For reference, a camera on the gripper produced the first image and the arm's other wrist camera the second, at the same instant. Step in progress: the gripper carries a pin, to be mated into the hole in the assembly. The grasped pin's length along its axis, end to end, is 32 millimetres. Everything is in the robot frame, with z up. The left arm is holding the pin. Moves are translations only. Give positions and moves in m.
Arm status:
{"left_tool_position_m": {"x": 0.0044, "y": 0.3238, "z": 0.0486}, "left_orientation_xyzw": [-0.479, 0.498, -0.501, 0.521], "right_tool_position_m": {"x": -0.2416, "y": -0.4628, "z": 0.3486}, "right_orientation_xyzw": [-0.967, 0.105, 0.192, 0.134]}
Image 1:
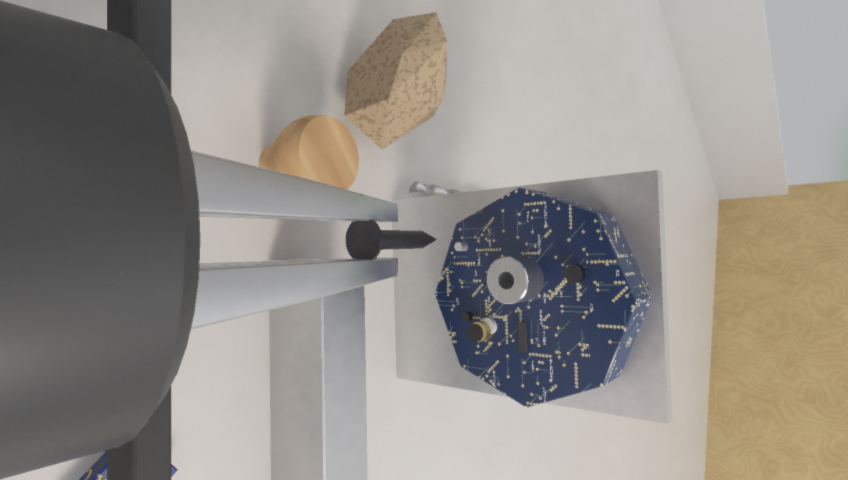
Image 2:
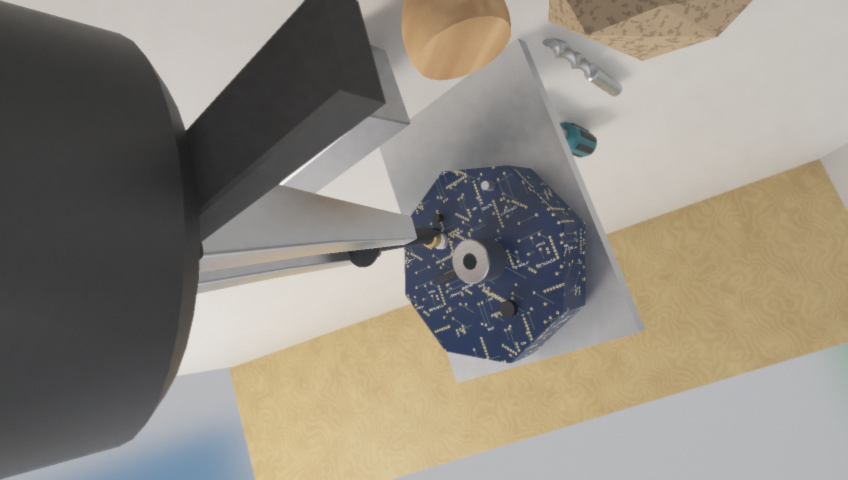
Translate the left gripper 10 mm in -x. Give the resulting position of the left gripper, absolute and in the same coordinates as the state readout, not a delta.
{"x": -0.0056, "y": 0.3238, "z": 0.0486}
